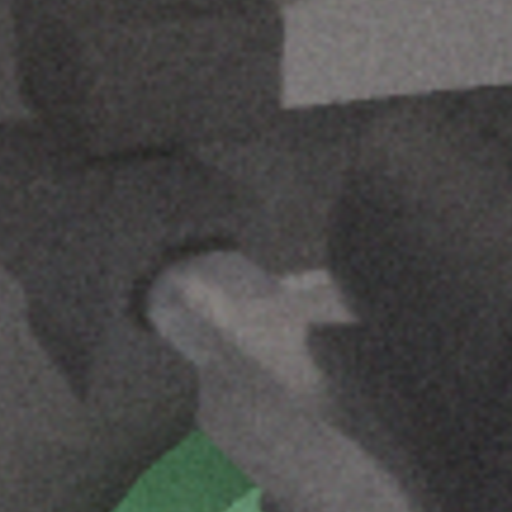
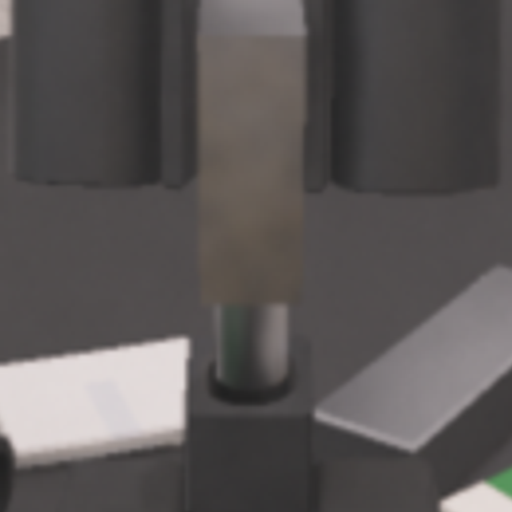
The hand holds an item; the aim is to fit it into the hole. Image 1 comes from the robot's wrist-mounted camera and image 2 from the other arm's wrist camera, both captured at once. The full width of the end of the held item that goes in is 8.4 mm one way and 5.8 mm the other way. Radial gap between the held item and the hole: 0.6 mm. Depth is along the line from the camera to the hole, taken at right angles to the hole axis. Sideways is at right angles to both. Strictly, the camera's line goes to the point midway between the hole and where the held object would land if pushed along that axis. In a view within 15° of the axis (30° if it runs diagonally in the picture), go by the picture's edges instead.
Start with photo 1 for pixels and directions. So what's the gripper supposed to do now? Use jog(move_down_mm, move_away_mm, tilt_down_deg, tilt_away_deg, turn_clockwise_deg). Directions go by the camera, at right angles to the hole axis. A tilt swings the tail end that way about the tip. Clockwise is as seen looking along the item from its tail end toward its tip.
jog(0.1, 0.1, 0, 0, 0)

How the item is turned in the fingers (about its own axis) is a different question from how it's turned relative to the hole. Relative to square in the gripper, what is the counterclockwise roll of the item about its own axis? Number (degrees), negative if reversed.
8.6
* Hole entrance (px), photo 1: [192, 288]
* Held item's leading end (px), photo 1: [197, 290]
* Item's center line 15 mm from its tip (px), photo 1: [328, 398]
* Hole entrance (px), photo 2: [248, 373]
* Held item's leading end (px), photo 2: [250, 367]
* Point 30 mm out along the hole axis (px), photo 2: [249, 42]
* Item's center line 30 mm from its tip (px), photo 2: [251, 34]
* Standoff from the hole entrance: 0.6 mm
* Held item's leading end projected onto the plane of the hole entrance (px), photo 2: [250, 373]
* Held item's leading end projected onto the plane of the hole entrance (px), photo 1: [192, 286]
